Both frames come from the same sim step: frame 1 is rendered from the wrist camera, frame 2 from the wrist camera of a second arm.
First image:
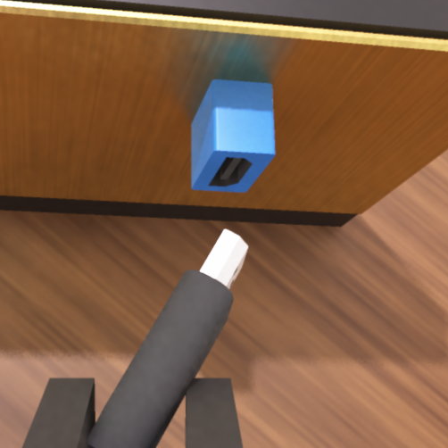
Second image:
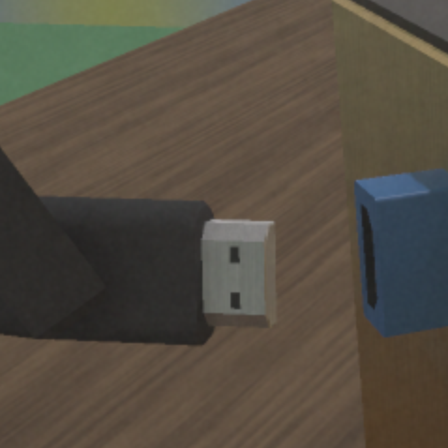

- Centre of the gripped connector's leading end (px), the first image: [233, 249]
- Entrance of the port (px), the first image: [231, 172]
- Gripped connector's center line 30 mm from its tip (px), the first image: [142, 408]
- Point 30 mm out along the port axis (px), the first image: [235, 348]
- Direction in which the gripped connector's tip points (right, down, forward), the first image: [0.50, -0.78, 0.38]
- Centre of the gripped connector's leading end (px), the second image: [271, 275]
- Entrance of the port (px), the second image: [369, 259]
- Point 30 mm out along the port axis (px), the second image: [147, 294]
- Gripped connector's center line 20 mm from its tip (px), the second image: [127, 270]
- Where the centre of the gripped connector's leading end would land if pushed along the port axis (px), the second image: [369, 260]
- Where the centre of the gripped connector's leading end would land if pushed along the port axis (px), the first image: [231, 173]

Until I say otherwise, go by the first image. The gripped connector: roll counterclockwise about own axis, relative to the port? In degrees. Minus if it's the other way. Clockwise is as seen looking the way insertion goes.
10

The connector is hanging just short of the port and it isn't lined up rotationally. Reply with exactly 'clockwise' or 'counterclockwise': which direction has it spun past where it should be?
counterclockwise

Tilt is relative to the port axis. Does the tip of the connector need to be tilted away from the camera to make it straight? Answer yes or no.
no

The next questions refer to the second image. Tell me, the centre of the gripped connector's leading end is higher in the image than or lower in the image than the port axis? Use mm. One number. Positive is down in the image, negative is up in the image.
0

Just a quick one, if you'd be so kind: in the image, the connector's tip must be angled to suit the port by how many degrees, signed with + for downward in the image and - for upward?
-11°

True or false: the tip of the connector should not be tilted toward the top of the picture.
False
